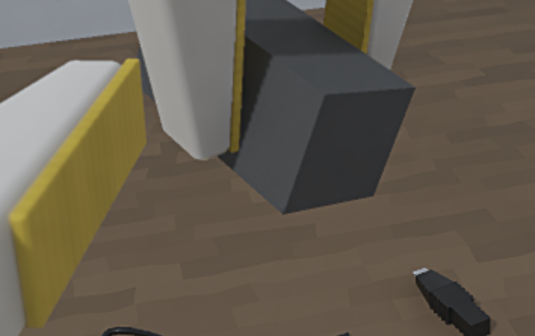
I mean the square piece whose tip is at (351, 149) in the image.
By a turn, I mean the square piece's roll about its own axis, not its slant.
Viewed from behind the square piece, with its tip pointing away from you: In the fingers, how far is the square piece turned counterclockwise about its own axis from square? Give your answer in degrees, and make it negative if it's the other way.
17
